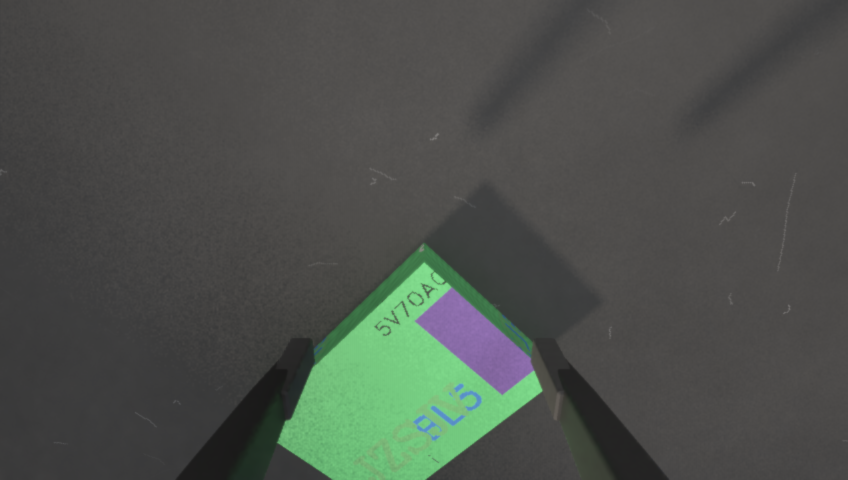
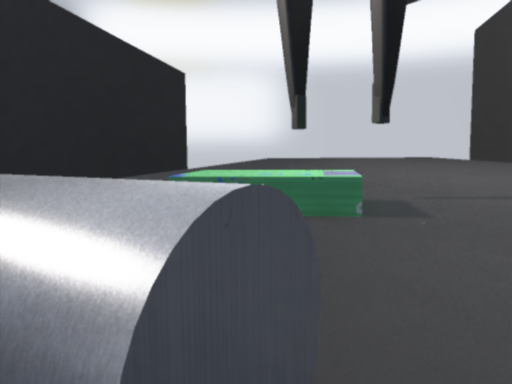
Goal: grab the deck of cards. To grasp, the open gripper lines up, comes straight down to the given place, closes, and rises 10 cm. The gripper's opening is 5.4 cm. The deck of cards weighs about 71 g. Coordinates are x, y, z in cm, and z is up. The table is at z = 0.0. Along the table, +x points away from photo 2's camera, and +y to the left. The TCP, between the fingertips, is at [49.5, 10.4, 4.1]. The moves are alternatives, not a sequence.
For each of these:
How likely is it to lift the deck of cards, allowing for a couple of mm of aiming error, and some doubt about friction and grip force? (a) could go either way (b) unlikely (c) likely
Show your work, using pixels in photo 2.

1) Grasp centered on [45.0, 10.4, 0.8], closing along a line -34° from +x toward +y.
Open fingertips: [327, 201] and [373, 190]
Their height above the table: 0.8 cm
Way in: clear.
The fingers overlap it by 0.9 cm from their tips.
They meet a corner or a slope.
That's too steep for friction to hold.
Answer: b

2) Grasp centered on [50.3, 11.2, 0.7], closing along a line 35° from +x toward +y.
Open fingertips: [288, 185] and [355, 191]
Their height above the table: 0.7 cm
Way in: a finger hits the deck of cards at [352, 173].
Answer: b
